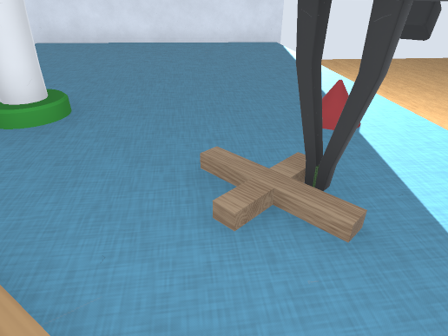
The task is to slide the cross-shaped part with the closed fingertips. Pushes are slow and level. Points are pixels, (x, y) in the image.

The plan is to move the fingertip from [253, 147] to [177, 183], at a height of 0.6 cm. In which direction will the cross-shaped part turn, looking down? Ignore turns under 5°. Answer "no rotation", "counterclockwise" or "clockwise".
counterclockwise

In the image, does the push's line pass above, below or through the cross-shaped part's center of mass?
Above it

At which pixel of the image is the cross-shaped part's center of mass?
[270, 185]
